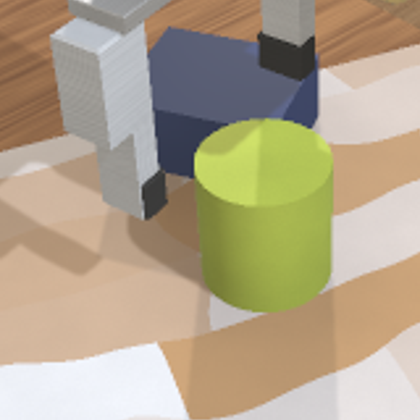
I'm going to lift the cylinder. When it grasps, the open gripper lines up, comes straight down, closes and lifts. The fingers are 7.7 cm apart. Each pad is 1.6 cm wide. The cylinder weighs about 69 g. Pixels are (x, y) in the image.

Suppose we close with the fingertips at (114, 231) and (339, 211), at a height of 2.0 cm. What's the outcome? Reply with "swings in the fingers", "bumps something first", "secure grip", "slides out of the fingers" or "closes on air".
secure grip
